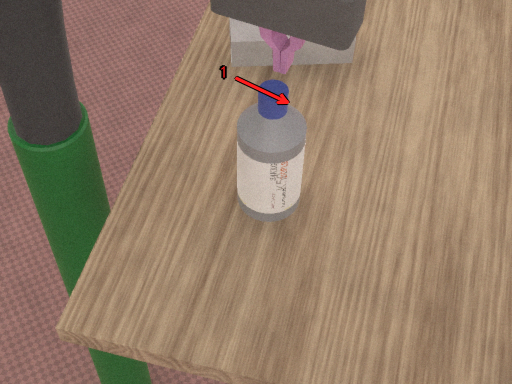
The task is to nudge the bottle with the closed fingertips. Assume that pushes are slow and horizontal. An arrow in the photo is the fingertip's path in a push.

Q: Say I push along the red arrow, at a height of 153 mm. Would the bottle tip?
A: Yes.

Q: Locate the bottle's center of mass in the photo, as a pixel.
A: (270, 157)
